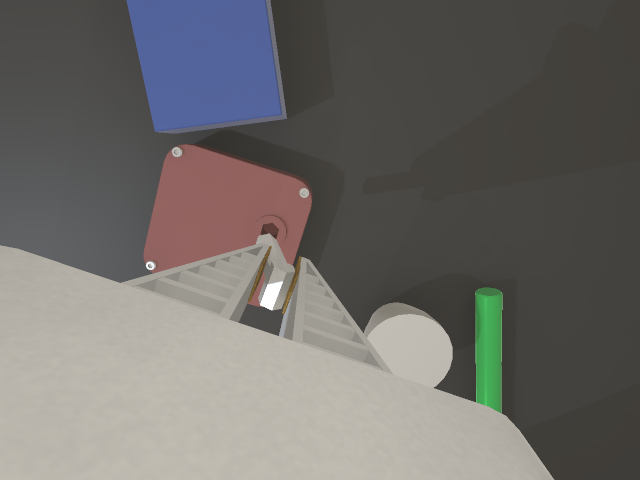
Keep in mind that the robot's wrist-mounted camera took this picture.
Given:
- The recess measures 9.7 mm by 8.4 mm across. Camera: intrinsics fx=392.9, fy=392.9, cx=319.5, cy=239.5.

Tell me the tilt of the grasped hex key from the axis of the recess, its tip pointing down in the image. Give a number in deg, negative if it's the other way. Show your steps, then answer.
Tip at [265, 242]
30 mm back along its center line: [279, 276]
If it were straight, that would be at [254, 263]
The difference has a component of 15.1 px down in the image
At about 2.7 px/mm, that's 15.1 / 2.7 = 5.6 mm
Its rear end leans asin(5.6 / 30) = 11° that way, so its tip points up in the image
Answer: -11
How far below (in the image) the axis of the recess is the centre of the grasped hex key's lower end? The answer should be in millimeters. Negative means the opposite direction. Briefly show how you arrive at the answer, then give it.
Tip at [265, 242], recess at [269, 231]
Gap along the axis ≈ 31.1 mm
Pushed straight in, it lands at [274, 227]
Its miss has a component of 3.6 px up in the image
Scale that way ≈ 1.95 px/mm
Offset = 3.6 / 1.95 = 1.8 mm
Answer: -1.8
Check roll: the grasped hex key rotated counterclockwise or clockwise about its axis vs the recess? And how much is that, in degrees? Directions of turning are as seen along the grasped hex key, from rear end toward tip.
Clockwise, 2 degrees
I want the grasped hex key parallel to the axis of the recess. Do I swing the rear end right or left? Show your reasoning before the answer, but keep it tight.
Tip at [265, 242]
30 mm back along its center line: [279, 276]
If it were straight, that would be at [254, 263]
The difference has a component of 23.7 px right
At about 2.83 px/mm, that's 23.7 / 2.83 = 8.4 mm
Its rear end leans asin(8.4 / 30) = 16° that way, so its tip points left
Answer: Left
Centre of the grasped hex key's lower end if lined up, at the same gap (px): [260, 246]
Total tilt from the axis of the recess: 20 degrees
